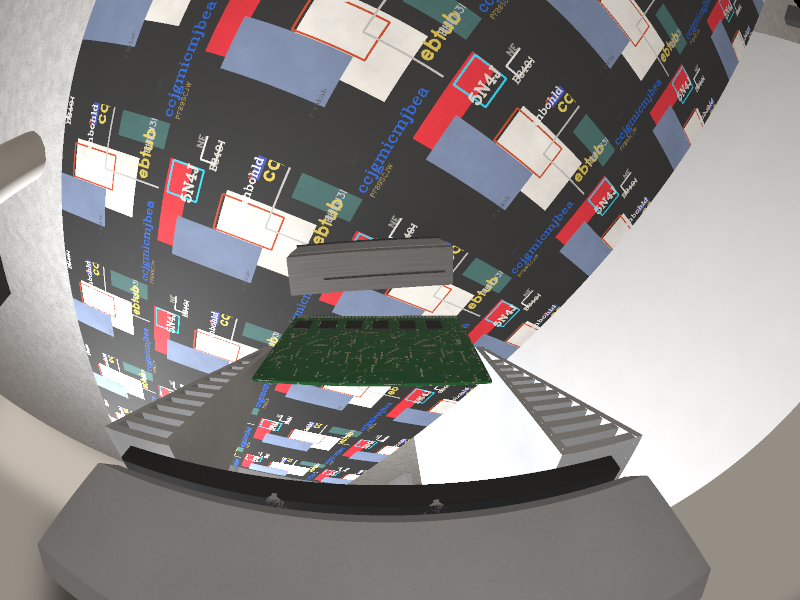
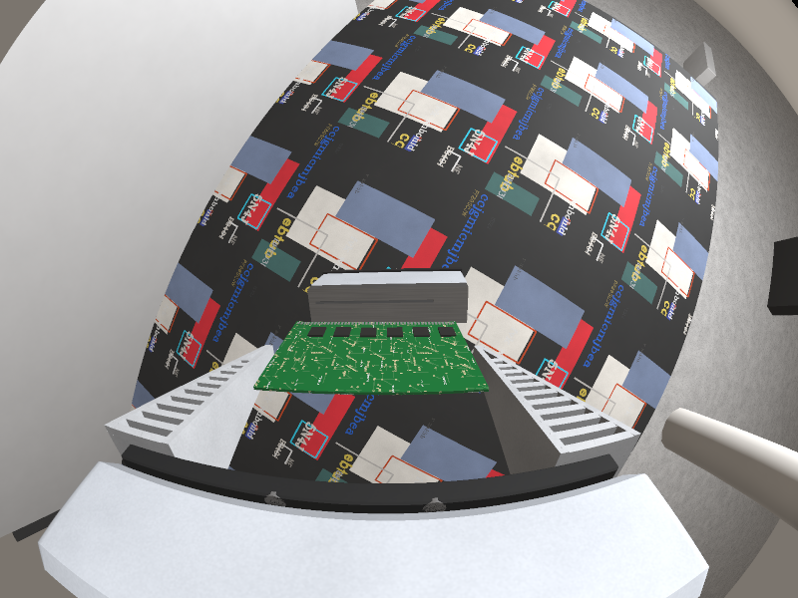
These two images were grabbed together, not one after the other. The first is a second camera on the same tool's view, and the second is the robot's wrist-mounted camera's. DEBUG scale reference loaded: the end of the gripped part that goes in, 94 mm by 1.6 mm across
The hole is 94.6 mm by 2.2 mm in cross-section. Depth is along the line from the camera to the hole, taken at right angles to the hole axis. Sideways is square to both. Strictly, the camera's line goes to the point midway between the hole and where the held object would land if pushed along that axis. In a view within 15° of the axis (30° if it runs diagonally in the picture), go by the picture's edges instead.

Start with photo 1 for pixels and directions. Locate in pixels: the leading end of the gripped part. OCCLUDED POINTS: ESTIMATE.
(376, 316)
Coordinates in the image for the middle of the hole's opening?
(385, 274)
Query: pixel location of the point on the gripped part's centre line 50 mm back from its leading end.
(371, 359)
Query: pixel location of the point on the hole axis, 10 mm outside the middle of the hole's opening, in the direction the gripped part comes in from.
(386, 277)
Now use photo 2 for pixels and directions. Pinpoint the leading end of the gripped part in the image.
(375, 323)
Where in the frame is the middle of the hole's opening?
(372, 301)
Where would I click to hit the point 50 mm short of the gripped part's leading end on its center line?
(370, 367)
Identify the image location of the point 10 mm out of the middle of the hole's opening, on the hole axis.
(371, 306)
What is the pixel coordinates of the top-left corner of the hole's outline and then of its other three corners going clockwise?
(317, 301), (430, 299), (430, 302), (317, 303)
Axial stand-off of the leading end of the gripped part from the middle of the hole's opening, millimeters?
64.3 mm
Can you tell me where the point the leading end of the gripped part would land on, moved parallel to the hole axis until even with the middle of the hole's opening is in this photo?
(385, 291)
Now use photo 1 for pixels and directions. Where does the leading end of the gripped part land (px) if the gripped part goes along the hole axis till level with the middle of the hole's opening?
(371, 286)
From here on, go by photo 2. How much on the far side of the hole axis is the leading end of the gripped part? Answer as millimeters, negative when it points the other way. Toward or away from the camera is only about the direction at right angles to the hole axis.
-12.1
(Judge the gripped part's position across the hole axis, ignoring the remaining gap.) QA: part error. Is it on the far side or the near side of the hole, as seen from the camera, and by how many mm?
Near side, 12.1 mm
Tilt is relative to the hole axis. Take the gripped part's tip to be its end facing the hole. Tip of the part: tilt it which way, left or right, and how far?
5° to the right
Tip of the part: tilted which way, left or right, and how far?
5° to the left
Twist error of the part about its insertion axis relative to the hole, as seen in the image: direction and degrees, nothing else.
clockwise 2°
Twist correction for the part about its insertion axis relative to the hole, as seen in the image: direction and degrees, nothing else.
counterclockwise 2°
